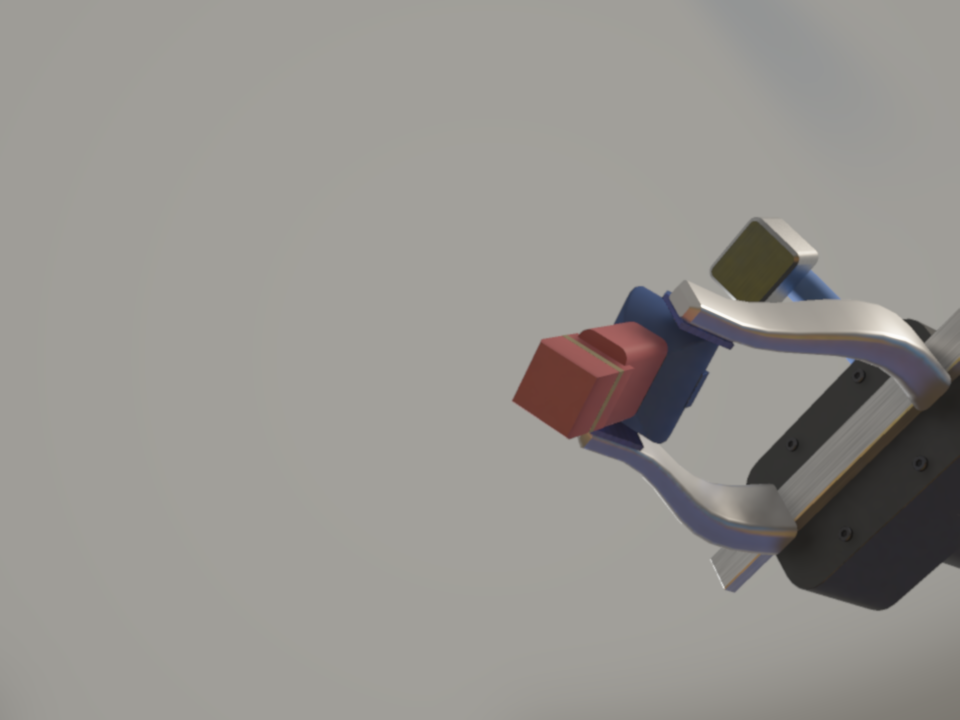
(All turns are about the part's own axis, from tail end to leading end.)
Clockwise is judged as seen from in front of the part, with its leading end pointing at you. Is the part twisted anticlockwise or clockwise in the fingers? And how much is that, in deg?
13 degrees anticlockwise
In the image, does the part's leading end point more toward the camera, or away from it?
Toward
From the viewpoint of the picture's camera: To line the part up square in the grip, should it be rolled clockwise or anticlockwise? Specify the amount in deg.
13 degrees clockwise
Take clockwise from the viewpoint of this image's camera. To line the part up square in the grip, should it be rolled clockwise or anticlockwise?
Clockwise
